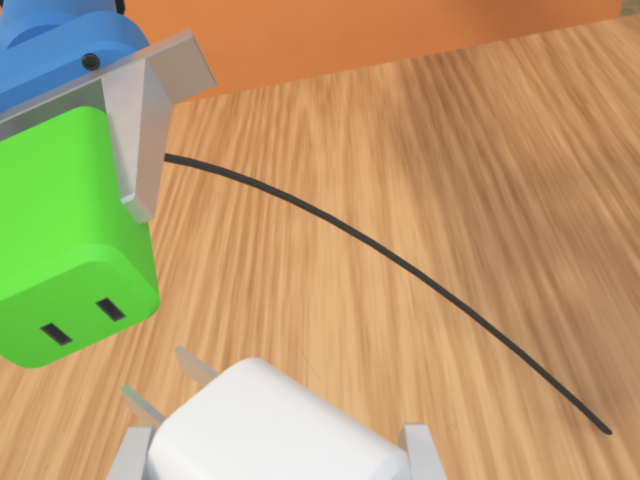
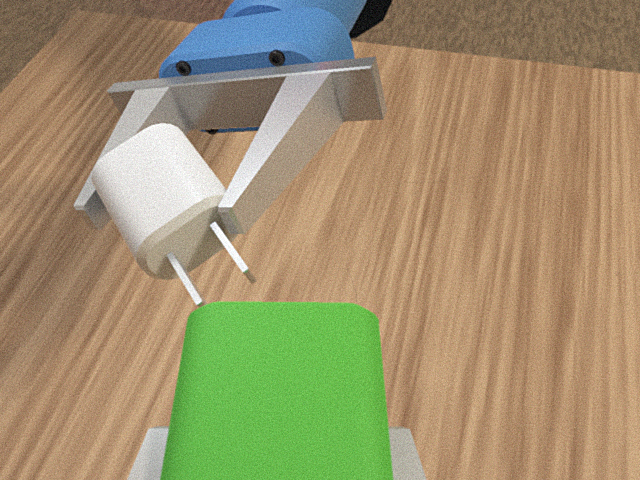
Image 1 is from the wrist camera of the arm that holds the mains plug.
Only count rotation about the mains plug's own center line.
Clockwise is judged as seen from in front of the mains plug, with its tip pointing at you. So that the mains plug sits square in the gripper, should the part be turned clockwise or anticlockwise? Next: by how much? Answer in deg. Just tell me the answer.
Anticlockwise, 9°
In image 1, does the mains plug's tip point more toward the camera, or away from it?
Away
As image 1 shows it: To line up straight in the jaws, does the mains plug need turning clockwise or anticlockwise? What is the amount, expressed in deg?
Clockwise, 9°
